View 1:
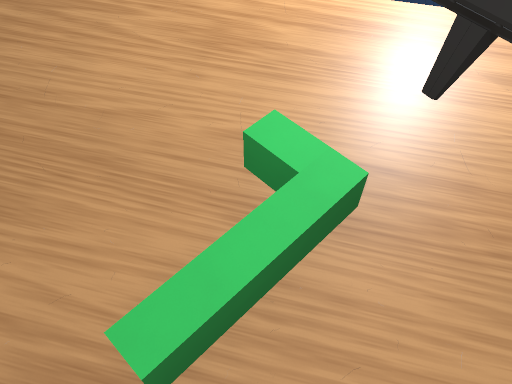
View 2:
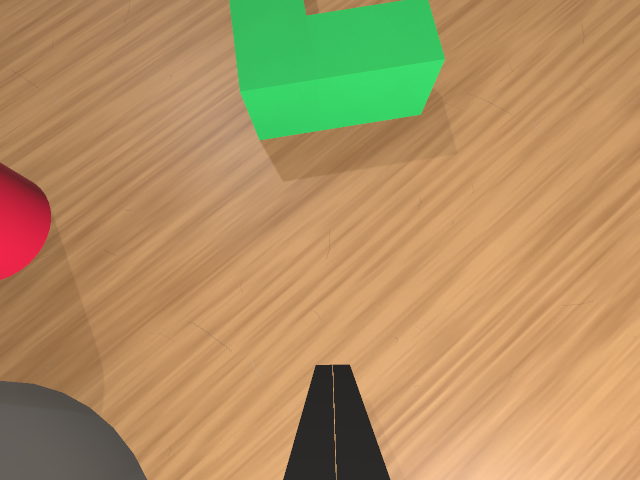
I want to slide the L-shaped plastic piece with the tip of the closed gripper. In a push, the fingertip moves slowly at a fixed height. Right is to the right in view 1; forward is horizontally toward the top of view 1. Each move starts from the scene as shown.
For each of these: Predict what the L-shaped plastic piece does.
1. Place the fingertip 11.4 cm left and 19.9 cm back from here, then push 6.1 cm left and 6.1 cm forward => It slides, and turns clockwise by about 30° (seen from above).
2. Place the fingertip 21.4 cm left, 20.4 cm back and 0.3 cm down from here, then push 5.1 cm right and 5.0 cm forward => It slides along with almost no turn.
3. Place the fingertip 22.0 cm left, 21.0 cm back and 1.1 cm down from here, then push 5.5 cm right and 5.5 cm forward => It slides along with almost no turn.
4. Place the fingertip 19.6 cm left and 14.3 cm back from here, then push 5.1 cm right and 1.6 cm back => It slides, and turns counterclockwise by about 20° (seen from above).
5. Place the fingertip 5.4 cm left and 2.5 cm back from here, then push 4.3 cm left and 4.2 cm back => It slides along with almost no turn.
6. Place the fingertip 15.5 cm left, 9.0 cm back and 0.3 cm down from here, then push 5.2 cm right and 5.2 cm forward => It slides, and turns clockwise by about 15° (seen from above).
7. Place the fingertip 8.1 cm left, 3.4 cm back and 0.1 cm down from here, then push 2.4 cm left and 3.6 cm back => It slides along with almost no turn.
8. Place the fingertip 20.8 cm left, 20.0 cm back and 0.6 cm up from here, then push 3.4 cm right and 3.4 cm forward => It slides along with almost no turn.
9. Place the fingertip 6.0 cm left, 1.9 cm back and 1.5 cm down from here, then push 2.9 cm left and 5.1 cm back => It slides along with almost no turn.
